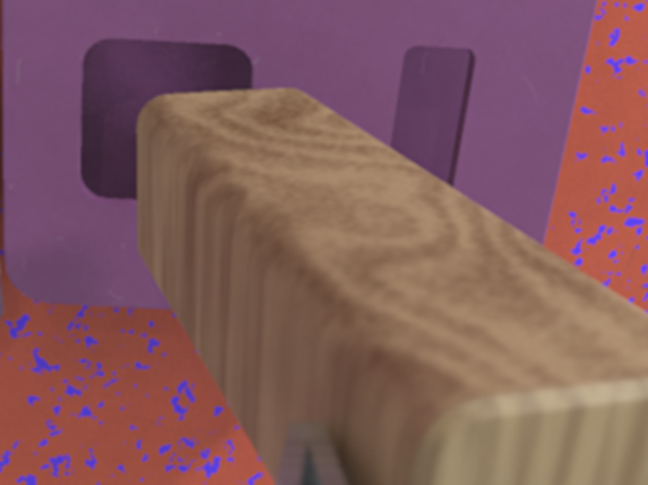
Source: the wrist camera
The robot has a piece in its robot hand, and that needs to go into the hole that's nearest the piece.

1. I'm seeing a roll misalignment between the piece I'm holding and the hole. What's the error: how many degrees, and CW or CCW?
3° CCW
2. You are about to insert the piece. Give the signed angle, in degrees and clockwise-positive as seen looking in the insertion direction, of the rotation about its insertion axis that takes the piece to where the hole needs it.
+3°
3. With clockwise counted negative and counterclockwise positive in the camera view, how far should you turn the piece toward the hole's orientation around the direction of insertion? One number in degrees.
-3°
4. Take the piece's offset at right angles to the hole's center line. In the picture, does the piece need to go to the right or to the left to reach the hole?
It needs to go to the left.
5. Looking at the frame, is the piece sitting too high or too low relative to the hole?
Too low
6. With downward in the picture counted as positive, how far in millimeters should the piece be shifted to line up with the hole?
-3.7 mm
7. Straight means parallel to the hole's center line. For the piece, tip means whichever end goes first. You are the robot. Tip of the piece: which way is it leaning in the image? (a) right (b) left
b
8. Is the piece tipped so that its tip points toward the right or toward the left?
Its tip points toward the left.
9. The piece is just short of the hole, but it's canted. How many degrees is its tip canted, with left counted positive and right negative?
+13°
